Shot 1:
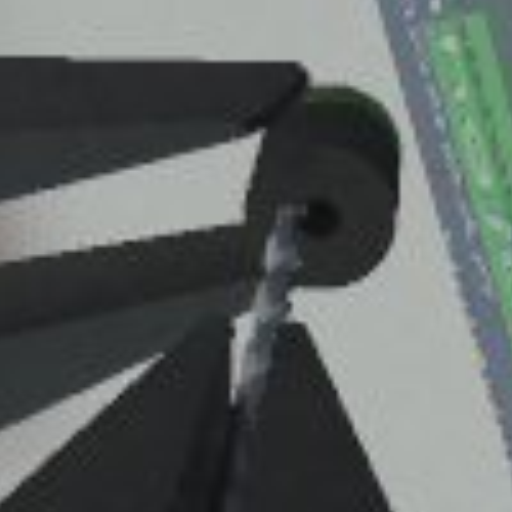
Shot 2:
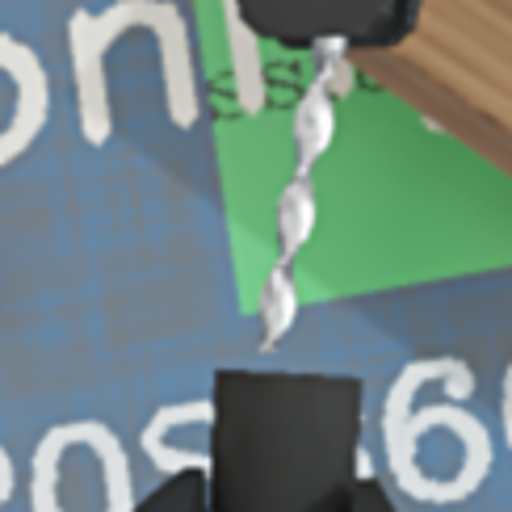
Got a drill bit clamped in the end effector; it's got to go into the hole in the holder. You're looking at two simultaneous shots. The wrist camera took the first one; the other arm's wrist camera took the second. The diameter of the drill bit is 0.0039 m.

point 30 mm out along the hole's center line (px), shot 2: x=304, y=97
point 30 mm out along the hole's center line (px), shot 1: x=299, y=333
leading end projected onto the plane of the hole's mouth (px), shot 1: x=294, y=204
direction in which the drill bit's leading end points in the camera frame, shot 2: [-0.21, 0.97, 0.14]
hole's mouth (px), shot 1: x=319, y=218
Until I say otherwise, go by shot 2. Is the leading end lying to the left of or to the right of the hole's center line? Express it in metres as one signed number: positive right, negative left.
-0.0025
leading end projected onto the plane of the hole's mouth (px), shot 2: x=265, y=372
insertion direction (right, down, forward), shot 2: [-0.06, 1.00, 0.05]
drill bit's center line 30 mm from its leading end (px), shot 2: x=323, y=74
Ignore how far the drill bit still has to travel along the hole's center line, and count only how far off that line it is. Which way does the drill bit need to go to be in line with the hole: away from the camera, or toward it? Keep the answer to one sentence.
It needs to go away from the camera.
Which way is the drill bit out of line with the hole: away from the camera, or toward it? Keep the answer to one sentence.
It is out of line toward the camera.
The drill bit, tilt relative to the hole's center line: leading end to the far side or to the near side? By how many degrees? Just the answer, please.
far side, 5.8°
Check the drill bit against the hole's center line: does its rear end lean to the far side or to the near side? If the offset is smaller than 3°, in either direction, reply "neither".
near side
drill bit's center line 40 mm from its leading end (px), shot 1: x=246, y=443
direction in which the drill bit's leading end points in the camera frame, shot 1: [0.09, -0.54, 0.83]
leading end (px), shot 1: x=292, y=211
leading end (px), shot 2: x=266, y=351
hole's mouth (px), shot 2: x=288, y=373
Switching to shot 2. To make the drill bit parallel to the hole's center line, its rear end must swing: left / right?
left
